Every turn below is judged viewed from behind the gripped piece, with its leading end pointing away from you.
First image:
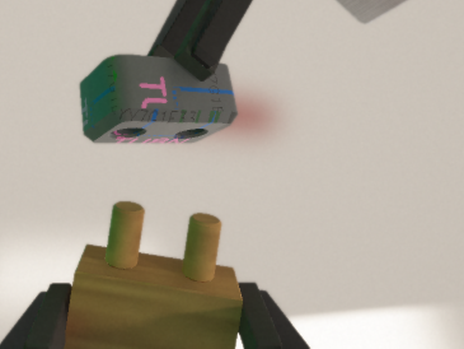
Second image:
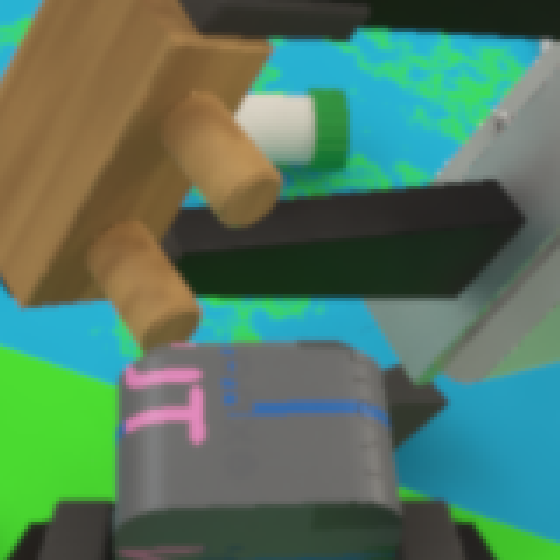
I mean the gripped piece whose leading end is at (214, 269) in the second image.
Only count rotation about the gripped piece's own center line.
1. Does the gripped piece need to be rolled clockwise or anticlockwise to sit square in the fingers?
clockwise
